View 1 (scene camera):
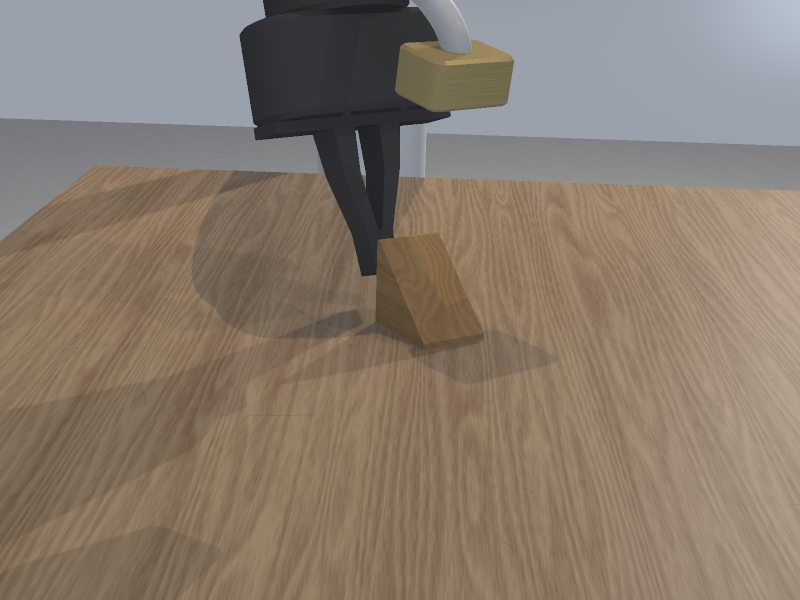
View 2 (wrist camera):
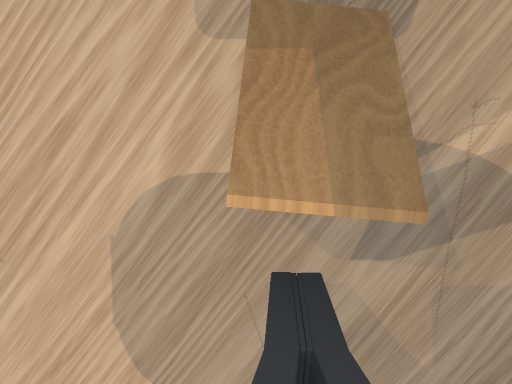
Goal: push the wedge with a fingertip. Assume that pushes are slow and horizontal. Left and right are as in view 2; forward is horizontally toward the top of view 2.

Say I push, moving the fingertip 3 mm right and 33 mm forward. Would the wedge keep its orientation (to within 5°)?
Yes.

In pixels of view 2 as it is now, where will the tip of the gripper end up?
[311, 160]

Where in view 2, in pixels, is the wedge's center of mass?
[313, 122]

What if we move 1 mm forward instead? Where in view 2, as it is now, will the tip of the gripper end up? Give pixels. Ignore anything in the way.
[294, 294]

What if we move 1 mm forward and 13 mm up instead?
[300, 318]

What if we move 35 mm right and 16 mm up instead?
[478, 331]
